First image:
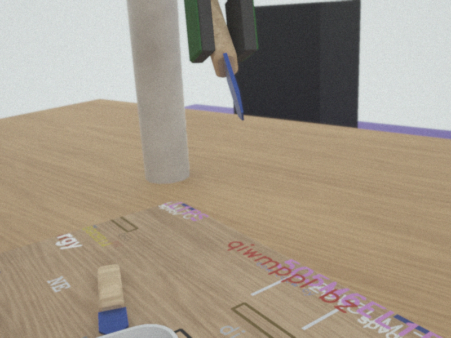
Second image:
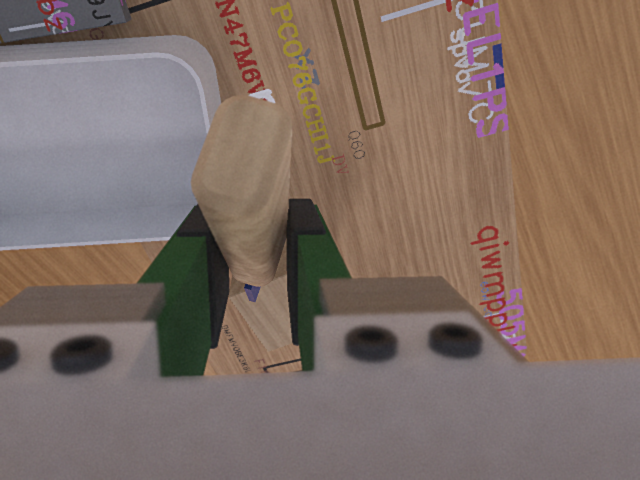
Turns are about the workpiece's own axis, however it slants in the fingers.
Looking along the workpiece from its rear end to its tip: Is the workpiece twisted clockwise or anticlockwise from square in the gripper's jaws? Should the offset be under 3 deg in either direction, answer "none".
clockwise

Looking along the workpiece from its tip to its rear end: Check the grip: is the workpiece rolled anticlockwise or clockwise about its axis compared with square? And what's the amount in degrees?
anticlockwise, 18 deg

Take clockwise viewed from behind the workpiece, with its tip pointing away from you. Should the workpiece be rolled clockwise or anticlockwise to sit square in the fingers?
anticlockwise

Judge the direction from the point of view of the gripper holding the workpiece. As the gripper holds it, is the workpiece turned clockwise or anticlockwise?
clockwise
